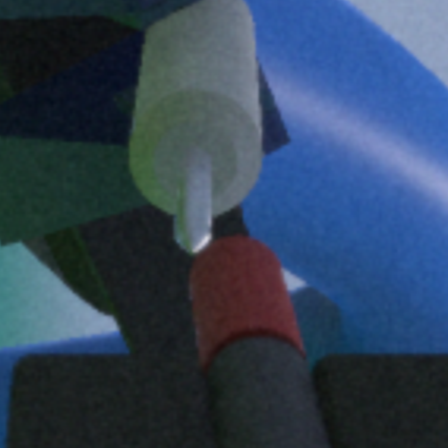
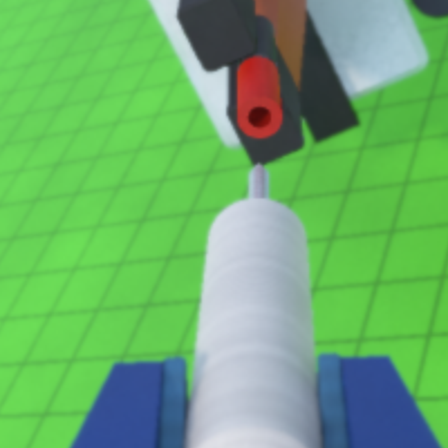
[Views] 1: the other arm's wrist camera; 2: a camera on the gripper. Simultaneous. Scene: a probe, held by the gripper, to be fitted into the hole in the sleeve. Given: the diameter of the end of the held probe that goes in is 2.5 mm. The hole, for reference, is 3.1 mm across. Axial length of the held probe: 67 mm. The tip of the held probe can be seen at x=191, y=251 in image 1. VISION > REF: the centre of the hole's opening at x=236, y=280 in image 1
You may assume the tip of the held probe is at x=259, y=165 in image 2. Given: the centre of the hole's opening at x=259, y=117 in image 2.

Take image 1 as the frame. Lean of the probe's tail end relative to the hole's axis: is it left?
No

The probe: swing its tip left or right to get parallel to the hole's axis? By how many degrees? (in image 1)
Right, 3.5°

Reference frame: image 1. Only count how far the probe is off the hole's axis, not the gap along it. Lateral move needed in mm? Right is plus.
2.6 mm

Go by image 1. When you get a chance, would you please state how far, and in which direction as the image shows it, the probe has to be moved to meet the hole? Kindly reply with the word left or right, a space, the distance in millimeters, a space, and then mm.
right 2.6 mm

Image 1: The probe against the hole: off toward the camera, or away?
away

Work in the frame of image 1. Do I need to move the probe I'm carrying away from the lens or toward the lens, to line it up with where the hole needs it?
I need to move it toward the lens.
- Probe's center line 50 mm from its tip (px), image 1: x=198, y=70
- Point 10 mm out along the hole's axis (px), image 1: x=226, y=229
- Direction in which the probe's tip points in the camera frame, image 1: [-0.06, 0.41, -0.91]
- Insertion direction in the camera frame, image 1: [0.00, 0.41, -0.91]
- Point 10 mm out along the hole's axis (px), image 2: x=261, y=147
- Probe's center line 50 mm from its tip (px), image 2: x=254, y=379
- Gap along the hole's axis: 0.94 cm
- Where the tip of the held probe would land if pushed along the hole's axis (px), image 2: x=258, y=135
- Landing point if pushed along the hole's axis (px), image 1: x=199, y=299
